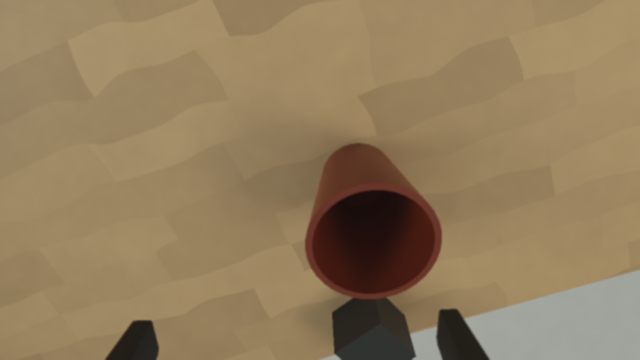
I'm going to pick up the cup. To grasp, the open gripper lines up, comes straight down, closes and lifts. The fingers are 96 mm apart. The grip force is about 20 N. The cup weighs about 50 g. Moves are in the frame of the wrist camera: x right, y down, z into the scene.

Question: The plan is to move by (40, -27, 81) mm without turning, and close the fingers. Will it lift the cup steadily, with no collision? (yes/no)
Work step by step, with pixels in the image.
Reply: Open fingertips: (290, 227) and (470, 220)
Their height above the table: 63 mm
Way in: clear.
The fingers overlap it by 19 mm from their tips.
Width at the pads: 67 mm
Once gripped, the pads press on it head-on.
Weight: about 50 g
Center of mass: (363, 203), 2 mm horizontally from the middle of where it's gripped
The pads can hold that.
Answer: yes

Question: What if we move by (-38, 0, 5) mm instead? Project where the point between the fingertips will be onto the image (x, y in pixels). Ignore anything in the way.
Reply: (190, 324)
